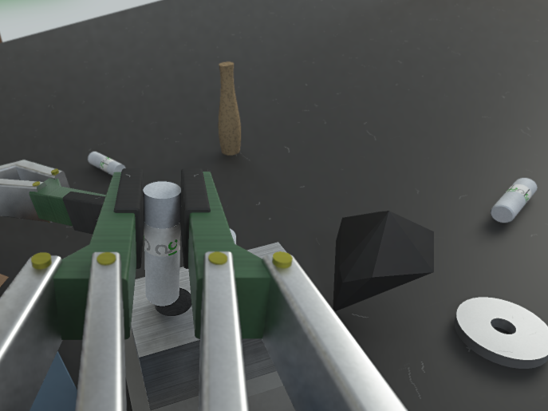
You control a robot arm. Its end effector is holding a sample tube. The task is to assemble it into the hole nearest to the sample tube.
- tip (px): (162, 295)
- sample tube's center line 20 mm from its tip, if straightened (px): (155, 255)
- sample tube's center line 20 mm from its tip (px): (162, 252)
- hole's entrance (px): (173, 301)
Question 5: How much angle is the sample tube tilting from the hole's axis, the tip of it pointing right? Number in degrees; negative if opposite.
-7
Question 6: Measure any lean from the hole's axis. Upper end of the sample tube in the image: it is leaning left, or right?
right
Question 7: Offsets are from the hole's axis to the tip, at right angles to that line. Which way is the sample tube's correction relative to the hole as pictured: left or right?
Right
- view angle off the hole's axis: 46°
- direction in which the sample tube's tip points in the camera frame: [0.00, 0.90, 0.43]
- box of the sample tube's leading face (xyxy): [147, 285, 177, 305]
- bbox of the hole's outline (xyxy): [154, 287, 192, 316]
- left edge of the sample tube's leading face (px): (147, 296)
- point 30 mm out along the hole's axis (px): (164, 239)
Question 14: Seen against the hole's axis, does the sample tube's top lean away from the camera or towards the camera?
away
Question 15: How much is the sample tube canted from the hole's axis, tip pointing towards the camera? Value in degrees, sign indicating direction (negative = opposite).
+3
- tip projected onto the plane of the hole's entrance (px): (163, 301)
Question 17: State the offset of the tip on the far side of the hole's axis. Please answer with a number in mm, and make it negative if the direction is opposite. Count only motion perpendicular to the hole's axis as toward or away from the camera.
+0.6
